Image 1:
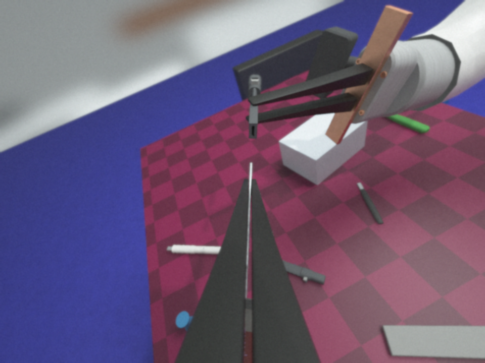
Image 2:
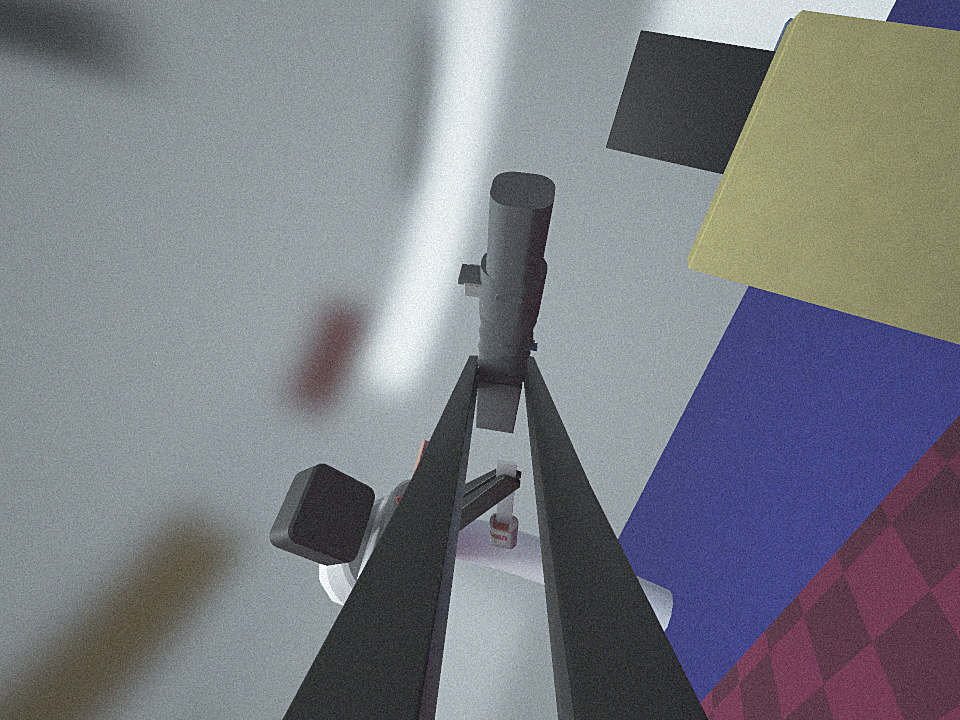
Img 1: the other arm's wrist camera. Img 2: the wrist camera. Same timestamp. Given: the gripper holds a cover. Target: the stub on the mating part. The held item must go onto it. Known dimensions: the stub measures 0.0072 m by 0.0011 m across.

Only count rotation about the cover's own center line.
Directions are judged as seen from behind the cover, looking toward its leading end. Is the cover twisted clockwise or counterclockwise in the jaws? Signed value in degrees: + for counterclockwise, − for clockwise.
-7
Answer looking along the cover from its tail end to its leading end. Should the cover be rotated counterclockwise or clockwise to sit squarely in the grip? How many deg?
7° counterclockwise
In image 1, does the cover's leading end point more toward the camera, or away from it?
Toward
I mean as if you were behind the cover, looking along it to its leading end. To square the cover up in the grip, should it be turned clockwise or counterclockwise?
Counterclockwise
